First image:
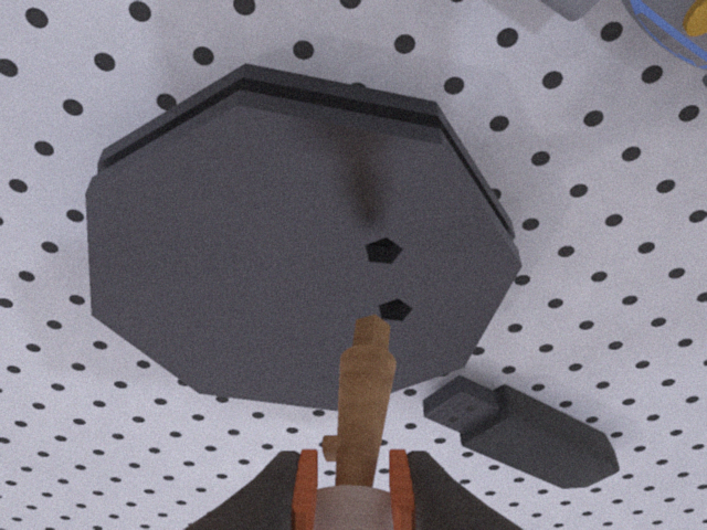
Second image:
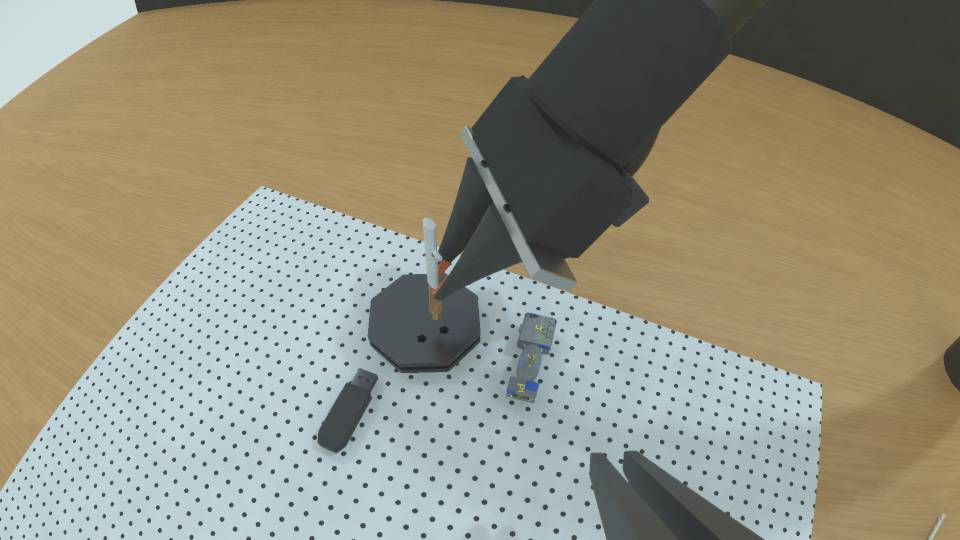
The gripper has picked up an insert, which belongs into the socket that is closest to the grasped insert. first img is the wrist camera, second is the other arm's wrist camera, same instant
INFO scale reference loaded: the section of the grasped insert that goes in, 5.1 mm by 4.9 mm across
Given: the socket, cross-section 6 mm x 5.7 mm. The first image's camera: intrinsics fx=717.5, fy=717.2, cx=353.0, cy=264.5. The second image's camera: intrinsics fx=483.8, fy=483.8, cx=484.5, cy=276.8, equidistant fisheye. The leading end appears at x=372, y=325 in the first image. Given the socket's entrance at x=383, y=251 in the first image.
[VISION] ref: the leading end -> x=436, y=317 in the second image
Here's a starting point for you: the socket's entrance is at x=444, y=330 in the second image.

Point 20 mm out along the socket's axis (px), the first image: x=387, y=354
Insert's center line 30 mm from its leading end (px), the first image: x=350, y=517
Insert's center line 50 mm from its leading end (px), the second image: x=431, y=250
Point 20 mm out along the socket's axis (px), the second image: x=442, y=309
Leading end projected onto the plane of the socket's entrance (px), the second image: x=437, y=329
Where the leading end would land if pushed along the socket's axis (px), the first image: x=370, y=268
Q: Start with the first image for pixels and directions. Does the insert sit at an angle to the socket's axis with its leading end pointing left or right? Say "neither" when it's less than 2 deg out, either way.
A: Right
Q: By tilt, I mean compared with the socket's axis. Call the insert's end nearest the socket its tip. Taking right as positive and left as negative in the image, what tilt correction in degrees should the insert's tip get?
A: -6.0°
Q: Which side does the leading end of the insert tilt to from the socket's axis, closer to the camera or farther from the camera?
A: Farther
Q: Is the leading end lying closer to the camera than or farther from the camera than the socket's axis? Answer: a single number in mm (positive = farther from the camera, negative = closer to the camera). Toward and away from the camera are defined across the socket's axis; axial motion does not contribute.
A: 3.6
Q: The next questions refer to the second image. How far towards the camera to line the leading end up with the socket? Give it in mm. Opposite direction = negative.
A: 1.2
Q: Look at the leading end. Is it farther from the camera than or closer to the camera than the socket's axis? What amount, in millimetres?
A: Farther, 1.2 mm
